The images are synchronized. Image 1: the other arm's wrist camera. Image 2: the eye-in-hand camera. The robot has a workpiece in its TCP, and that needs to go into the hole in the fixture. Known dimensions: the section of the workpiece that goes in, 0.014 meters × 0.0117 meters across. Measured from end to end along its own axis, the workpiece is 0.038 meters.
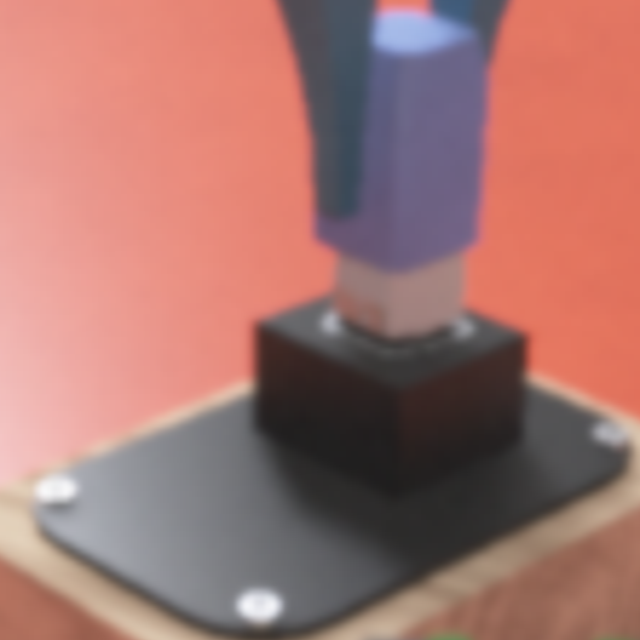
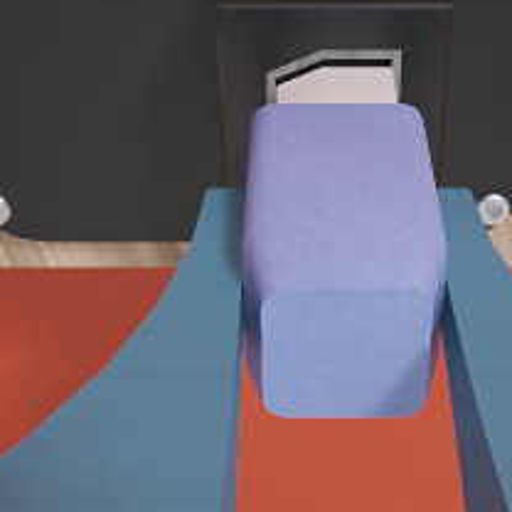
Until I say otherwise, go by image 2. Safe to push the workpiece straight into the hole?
Yes. It's lined up and straight, so guide it straight in.
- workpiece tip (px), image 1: (391, 313)
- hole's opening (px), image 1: (391, 323)
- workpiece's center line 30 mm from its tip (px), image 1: (402, 91)
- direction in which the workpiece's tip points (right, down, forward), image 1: [-0.04, 0.79, 0.61]
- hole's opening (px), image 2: (332, 121)
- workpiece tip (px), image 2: (333, 126)
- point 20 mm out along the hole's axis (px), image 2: (338, 222)
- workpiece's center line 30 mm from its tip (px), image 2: (342, 296)
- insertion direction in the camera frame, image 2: [0.00, -0.54, 0.84]
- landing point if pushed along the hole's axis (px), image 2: (332, 120)
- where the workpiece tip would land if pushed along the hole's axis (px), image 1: (391, 323)
